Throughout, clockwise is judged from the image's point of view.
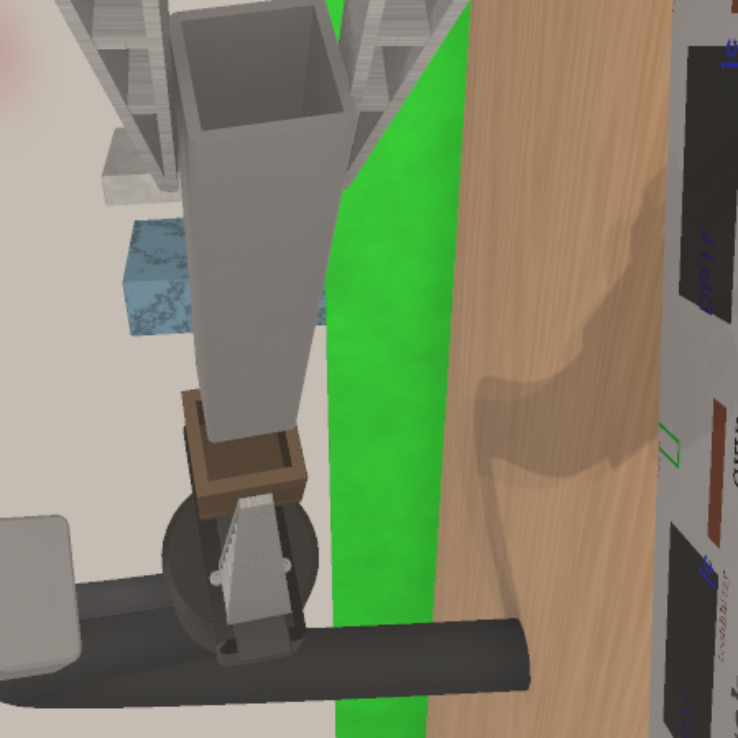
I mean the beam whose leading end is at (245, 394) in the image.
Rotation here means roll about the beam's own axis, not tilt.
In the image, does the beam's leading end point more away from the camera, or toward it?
away
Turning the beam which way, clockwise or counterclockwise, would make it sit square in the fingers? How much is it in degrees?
clockwise, 8.5°
